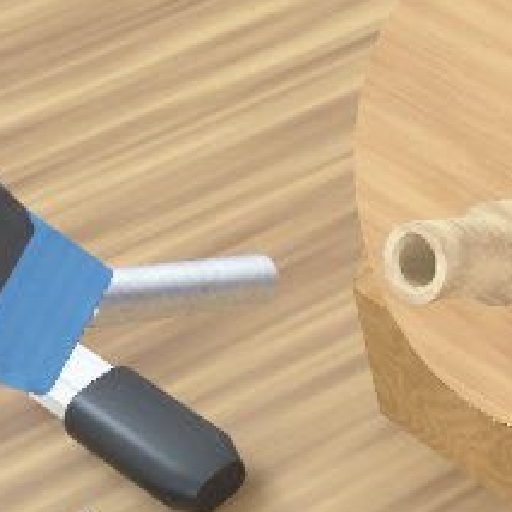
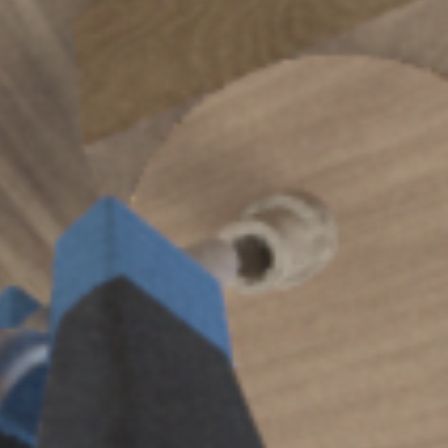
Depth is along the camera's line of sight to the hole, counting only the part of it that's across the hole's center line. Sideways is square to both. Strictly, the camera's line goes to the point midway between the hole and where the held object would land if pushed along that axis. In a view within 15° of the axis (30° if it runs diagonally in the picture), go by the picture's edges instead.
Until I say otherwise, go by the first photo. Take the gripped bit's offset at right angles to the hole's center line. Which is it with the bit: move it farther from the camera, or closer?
Move it closer to the camera, 4 mm.
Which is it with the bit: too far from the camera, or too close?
Too far from the camera, 4 mm.
